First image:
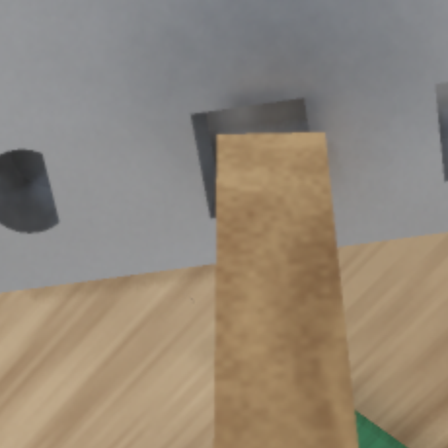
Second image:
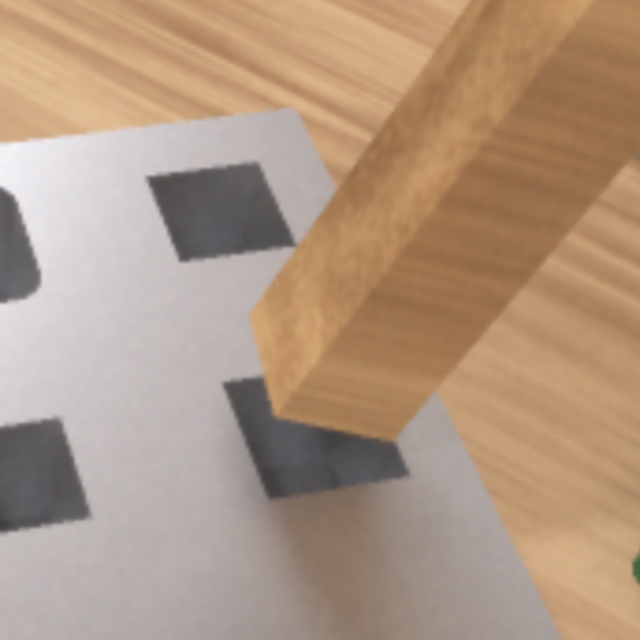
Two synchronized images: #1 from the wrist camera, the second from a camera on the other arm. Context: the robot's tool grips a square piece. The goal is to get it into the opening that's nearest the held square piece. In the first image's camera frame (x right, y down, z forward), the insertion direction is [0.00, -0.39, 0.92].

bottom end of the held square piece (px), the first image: (271, 174)
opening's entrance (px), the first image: (256, 159)
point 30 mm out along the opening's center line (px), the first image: (251, 237)
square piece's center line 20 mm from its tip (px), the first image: (275, 268)
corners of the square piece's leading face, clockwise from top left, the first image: (217, 134), (325, 132), (322, 211), (221, 213)
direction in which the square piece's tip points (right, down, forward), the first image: [-0.04, -0.68, 0.73]
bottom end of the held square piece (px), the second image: (319, 377)
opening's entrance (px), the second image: (314, 428)
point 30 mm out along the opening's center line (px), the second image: (362, 258)
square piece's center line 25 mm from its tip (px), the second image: (431, 232)
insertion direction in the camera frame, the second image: [-0.03, 0.69, 0.72]
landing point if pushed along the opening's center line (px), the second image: (310, 412)
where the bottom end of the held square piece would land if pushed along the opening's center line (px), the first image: (271, 159)
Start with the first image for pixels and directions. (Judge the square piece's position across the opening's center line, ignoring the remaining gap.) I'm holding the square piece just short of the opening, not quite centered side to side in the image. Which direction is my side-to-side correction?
Leftward.
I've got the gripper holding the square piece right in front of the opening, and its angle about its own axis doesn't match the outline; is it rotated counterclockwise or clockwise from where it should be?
It's rotated 8.2° clockwise from where it should be.
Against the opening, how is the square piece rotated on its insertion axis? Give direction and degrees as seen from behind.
Clockwise 8.2°
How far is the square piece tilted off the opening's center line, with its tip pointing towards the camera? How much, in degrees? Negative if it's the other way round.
19.8
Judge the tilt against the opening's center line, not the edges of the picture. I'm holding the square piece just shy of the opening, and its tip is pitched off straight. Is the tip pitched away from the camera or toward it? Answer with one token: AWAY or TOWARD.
TOWARD
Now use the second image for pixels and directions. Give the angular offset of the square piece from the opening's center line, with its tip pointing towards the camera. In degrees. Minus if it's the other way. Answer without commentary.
10.1
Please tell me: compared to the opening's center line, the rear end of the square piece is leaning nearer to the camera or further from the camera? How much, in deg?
10.1 degrees further
